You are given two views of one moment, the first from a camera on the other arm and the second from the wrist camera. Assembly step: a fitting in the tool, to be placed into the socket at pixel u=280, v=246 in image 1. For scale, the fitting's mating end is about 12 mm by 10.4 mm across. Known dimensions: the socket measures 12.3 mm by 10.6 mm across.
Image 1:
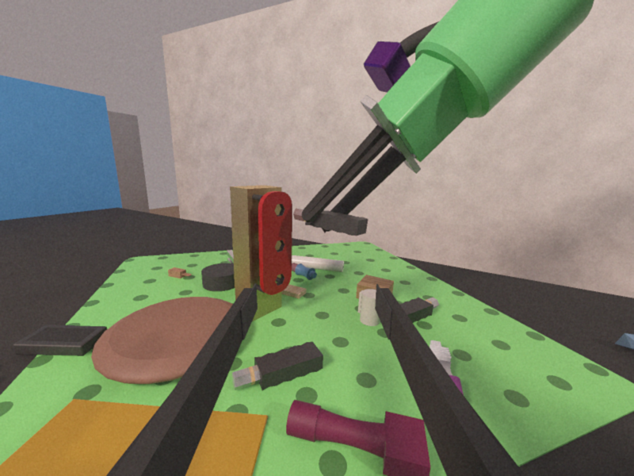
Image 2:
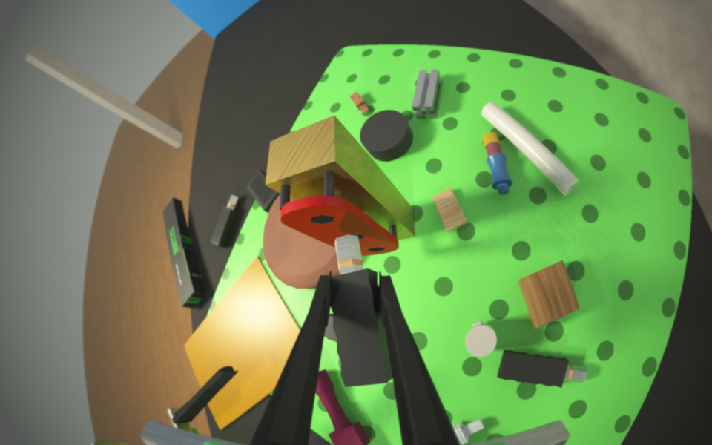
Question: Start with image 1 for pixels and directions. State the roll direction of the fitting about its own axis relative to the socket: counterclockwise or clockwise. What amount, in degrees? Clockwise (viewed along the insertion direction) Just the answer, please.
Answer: 5° clockwise
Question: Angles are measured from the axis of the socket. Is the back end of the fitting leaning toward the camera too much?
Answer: No
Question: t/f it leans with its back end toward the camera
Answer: false
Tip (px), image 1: (296, 213)
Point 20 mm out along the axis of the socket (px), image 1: (294, 250)
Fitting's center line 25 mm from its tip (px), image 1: (319, 218)
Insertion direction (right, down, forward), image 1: [-0.76, -0.20, 0.62]
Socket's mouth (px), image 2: (354, 237)
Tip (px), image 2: (346, 238)
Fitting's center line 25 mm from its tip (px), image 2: (354, 291)
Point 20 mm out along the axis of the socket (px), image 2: (355, 270)
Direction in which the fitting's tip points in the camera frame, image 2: [-0.16, -0.92, 0.36]
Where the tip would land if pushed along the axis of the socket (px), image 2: (345, 217)
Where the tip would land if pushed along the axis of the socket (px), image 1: (288, 212)
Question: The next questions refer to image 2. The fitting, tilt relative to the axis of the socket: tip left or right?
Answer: Left
